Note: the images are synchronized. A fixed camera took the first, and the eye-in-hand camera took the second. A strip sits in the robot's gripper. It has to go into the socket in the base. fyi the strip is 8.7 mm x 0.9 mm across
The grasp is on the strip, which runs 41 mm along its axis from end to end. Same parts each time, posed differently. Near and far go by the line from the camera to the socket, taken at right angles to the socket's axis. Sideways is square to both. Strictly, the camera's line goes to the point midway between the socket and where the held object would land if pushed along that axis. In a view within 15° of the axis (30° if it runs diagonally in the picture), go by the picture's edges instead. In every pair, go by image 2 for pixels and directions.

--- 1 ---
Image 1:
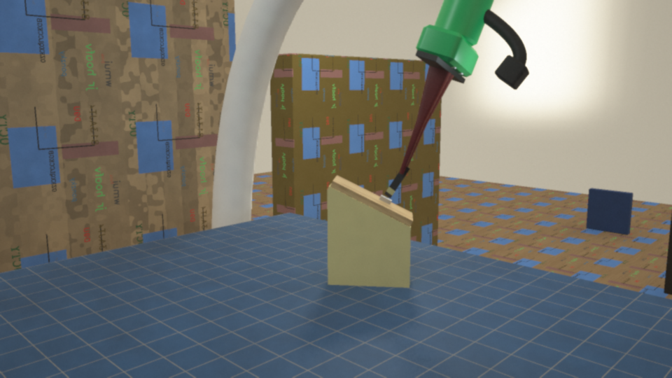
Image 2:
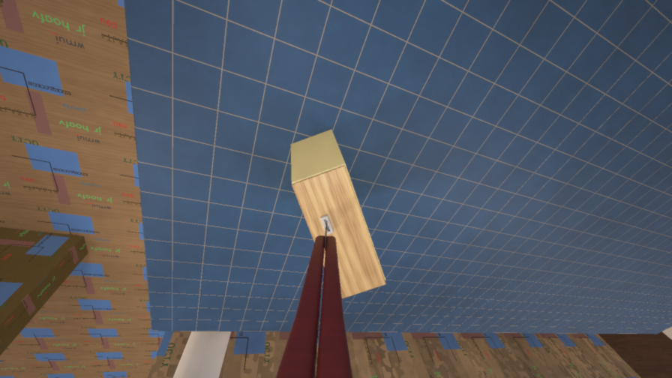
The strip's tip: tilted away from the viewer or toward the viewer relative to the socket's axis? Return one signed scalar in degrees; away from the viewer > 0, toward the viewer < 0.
7
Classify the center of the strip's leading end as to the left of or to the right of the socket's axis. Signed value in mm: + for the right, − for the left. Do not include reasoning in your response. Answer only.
-0.2
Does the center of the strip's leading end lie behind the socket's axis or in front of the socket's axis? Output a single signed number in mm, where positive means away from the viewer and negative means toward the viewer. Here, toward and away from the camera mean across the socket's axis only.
0.1
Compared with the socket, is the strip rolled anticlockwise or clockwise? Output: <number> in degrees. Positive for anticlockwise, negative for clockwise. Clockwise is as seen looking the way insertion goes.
-21
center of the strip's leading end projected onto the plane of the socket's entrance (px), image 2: (326, 225)

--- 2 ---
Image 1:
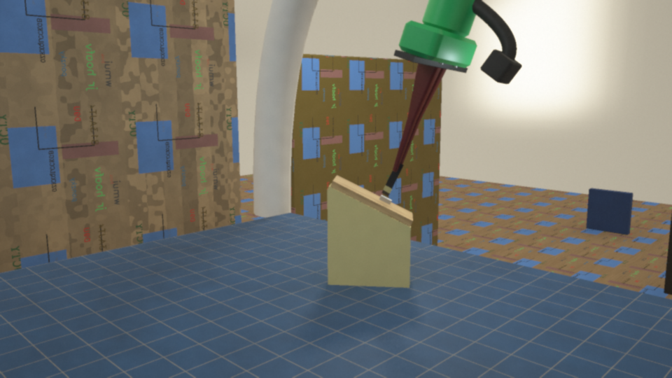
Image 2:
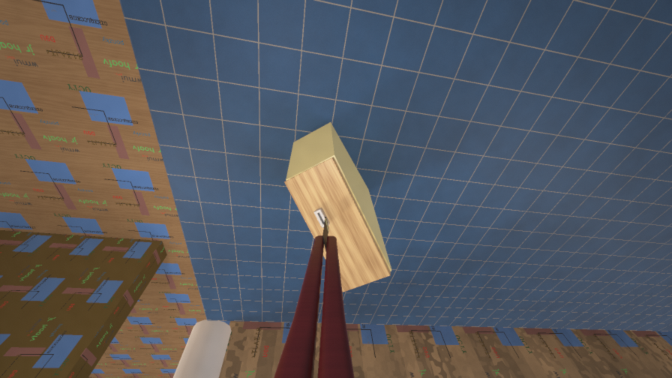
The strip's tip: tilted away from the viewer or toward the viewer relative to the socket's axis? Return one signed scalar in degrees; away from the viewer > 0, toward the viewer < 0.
7
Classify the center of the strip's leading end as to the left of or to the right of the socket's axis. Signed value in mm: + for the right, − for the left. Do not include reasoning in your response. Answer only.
4.9
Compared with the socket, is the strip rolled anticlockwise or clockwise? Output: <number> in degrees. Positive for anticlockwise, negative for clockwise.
-14
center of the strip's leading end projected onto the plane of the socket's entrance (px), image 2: (327, 220)

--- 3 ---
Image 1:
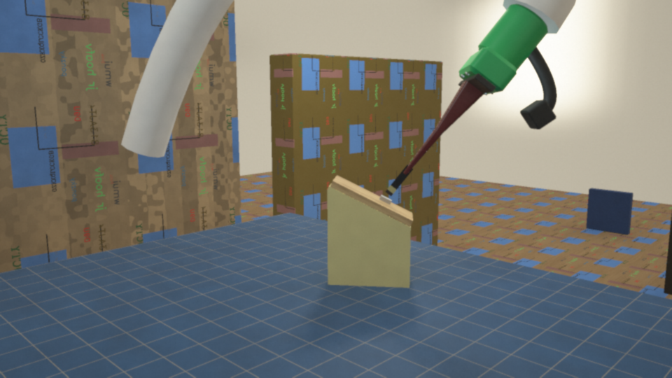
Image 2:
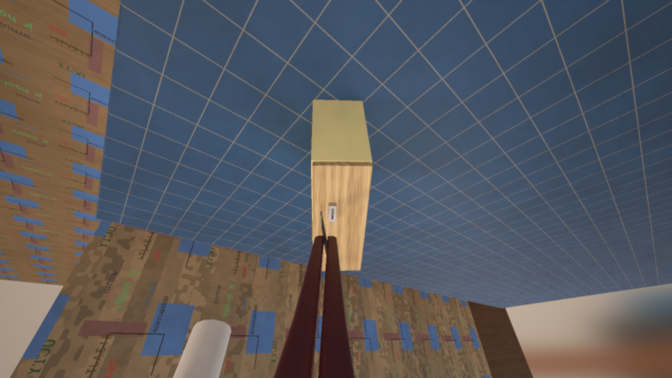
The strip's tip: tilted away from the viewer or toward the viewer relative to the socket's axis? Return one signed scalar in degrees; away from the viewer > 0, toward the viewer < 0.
11
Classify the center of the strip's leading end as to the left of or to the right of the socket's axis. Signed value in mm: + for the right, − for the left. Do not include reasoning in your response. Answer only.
-8.2
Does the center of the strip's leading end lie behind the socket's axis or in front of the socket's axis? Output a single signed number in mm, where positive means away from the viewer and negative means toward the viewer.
-0.6
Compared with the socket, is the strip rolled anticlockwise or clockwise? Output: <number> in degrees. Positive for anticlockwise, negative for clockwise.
-1
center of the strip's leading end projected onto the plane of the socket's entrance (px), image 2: (321, 214)

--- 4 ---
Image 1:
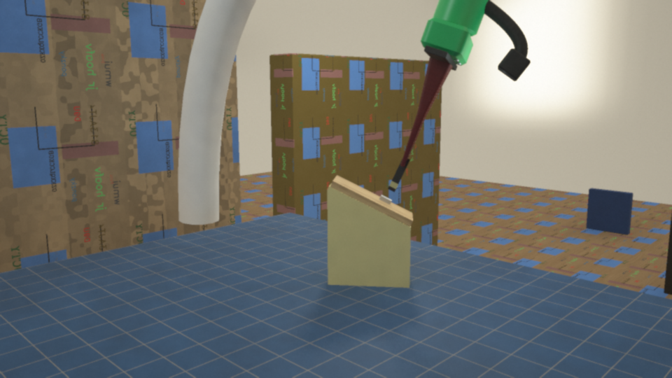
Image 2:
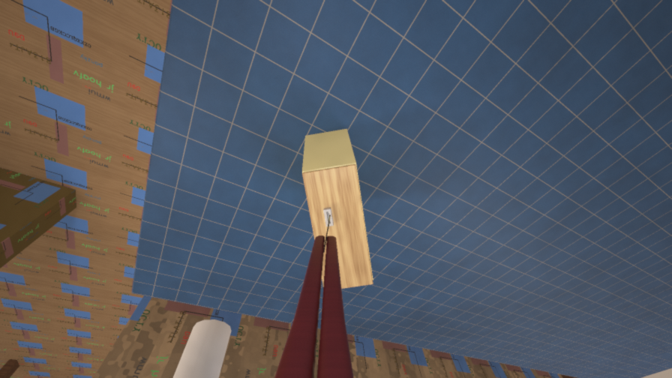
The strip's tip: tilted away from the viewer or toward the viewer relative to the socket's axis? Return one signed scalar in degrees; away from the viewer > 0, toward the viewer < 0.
-2
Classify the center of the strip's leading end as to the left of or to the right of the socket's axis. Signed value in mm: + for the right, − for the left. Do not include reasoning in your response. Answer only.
0.8
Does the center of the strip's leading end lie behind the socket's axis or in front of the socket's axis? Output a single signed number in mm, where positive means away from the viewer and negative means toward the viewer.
-1.1
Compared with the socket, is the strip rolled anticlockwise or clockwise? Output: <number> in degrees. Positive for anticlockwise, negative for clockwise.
-17
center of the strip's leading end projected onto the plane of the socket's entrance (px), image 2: (329, 216)

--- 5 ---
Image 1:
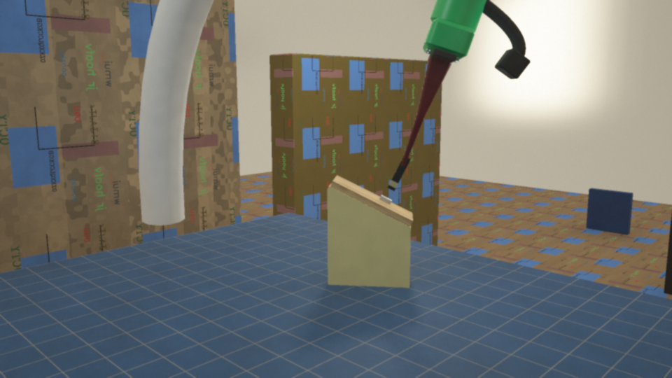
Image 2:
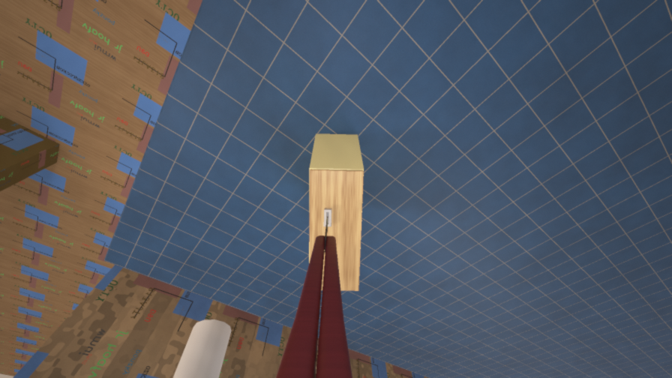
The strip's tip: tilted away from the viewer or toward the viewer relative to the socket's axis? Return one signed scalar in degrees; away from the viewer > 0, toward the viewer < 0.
0
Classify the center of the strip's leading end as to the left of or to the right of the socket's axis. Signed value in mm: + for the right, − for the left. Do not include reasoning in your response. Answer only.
0.0
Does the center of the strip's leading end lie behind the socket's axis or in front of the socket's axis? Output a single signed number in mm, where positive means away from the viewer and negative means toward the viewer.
0.0
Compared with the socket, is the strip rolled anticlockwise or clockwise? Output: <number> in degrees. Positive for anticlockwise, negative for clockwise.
0
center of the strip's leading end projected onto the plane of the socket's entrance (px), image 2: (327, 218)

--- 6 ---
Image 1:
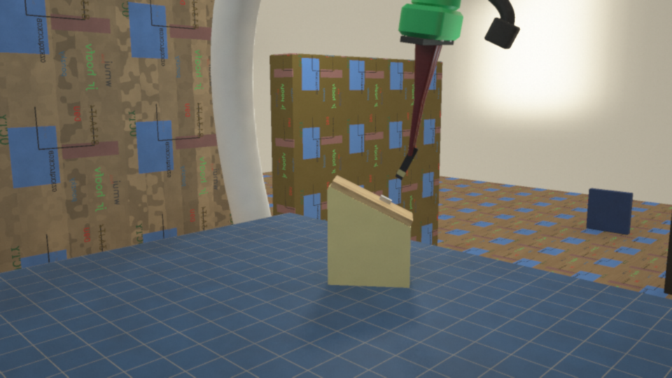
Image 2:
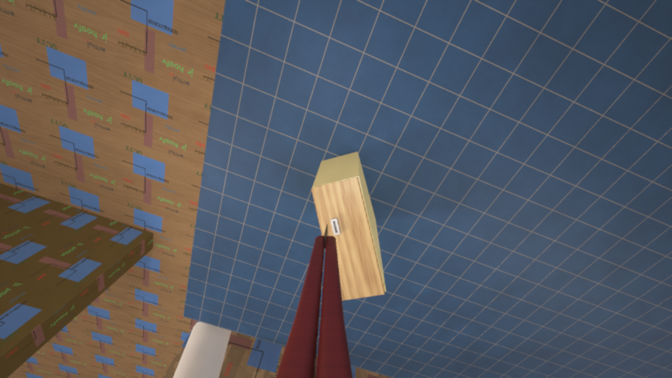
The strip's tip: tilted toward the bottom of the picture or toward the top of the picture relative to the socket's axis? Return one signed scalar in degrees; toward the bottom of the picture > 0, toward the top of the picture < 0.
3
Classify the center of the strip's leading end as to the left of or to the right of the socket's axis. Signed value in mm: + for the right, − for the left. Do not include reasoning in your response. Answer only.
-0.9
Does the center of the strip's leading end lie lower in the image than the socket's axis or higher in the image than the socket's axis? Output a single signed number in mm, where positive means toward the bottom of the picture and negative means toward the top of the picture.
-1.7
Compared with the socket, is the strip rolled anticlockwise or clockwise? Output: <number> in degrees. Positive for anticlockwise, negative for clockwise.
-12
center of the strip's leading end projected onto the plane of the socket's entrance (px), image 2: (334, 224)
